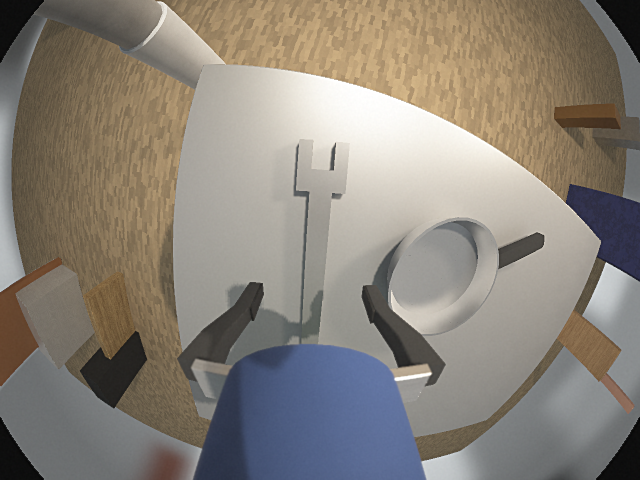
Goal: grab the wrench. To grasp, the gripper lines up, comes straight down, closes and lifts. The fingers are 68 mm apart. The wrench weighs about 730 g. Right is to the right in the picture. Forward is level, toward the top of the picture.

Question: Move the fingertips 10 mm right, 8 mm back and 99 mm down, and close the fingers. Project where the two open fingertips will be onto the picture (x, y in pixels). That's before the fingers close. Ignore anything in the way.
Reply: (292, 249) and (354, 251)

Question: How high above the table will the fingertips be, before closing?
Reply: 9 mm

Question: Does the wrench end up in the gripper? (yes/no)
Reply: yes

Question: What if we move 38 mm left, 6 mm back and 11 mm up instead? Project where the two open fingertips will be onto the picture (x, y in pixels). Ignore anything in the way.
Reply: (209, 301) and (305, 308)

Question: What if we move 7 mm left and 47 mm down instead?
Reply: (266, 261) and (344, 263)

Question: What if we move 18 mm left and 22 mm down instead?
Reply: (247, 273) and (333, 276)

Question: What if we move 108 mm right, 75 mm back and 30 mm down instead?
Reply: (388, 335) and (445, 329)

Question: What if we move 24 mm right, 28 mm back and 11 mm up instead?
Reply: (298, 330) and (392, 328)

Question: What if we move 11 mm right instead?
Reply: (279, 289) and (377, 290)

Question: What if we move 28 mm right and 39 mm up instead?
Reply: (301, 326) and (421, 322)

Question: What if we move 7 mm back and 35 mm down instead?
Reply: (272, 274) and (353, 276)
